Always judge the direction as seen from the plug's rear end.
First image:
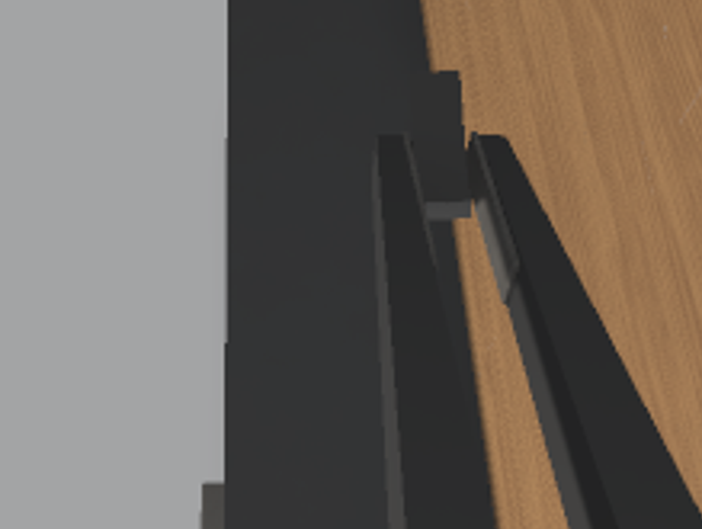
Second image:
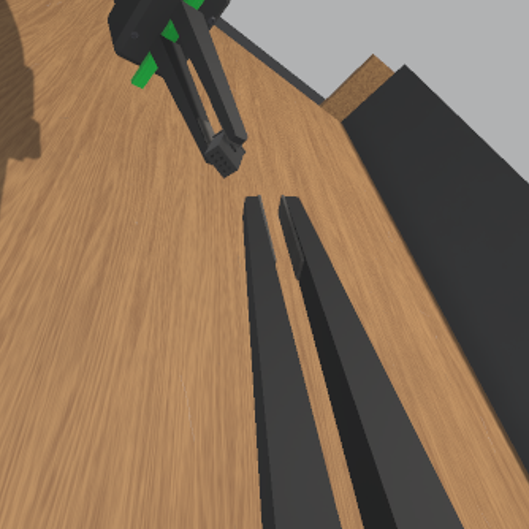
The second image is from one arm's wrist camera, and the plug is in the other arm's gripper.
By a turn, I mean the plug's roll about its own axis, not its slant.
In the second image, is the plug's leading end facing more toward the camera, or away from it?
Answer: toward
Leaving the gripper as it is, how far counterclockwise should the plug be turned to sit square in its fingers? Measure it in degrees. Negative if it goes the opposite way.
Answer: -13
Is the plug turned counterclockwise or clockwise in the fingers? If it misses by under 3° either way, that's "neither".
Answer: counterclockwise
